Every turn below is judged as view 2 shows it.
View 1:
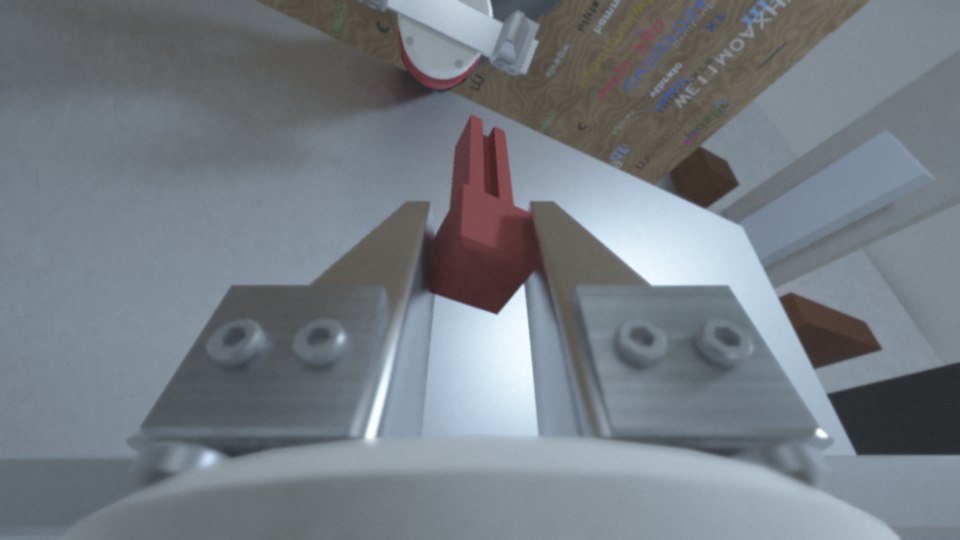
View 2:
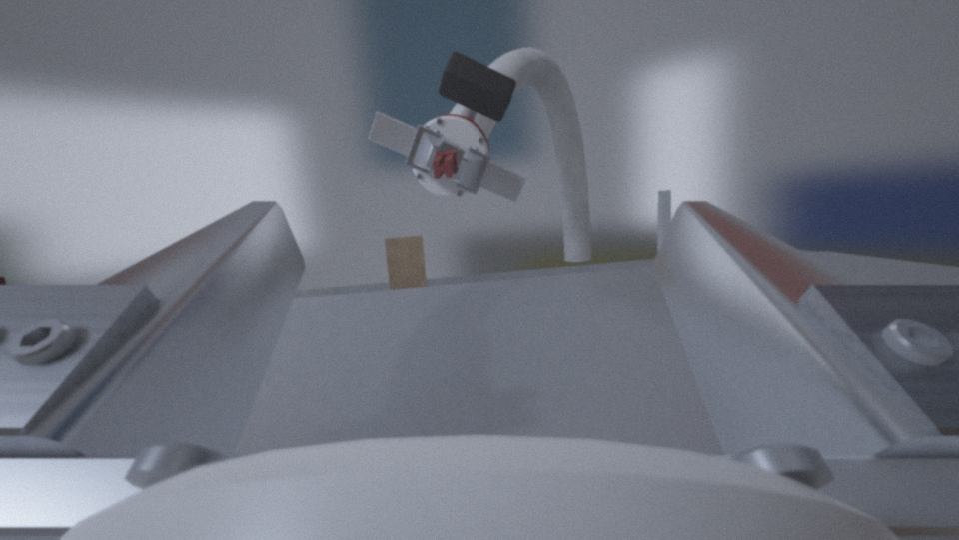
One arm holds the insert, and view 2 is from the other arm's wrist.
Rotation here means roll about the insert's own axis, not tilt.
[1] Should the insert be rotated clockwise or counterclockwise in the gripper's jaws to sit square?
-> Clockwise
